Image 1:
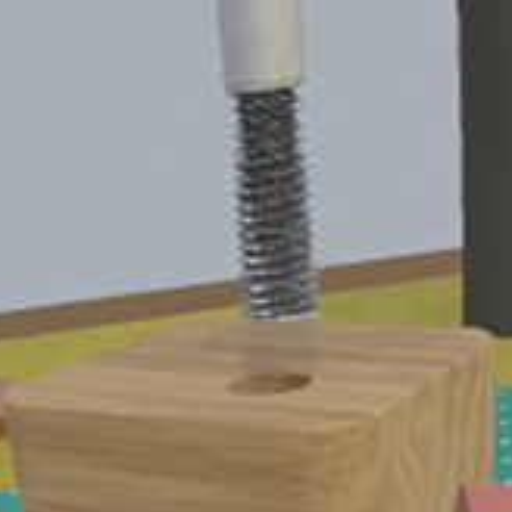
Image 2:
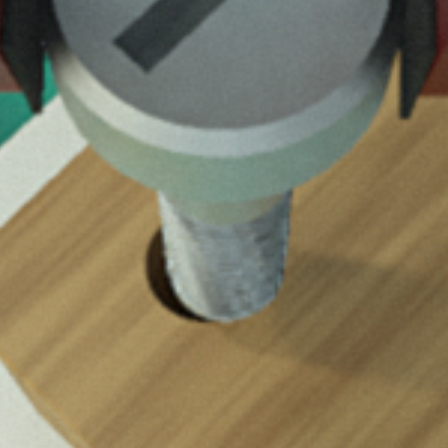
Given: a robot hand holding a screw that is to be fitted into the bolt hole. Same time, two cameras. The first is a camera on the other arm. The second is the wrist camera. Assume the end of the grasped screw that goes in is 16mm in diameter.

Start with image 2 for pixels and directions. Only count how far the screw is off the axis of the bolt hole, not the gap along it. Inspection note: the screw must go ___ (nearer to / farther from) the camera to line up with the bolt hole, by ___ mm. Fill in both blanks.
Farther from, 4.2 mm
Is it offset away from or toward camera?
Toward
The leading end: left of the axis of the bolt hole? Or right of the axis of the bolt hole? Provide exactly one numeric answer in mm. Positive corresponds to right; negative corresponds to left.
+3.1
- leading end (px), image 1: (280,316)
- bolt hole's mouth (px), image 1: (269,383)
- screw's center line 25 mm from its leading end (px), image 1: (271,188)
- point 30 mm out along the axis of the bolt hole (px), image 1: (258,232)
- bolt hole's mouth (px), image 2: (204,263)
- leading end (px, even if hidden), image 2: (226,267)
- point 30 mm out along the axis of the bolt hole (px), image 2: (199,198)
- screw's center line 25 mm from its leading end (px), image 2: (225,210)
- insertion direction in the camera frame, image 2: [0.01, 0.34, 0.94]
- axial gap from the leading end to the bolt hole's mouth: 12.5 mm
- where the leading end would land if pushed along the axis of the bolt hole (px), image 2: (226,290)
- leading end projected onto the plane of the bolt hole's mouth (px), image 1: (284,377)
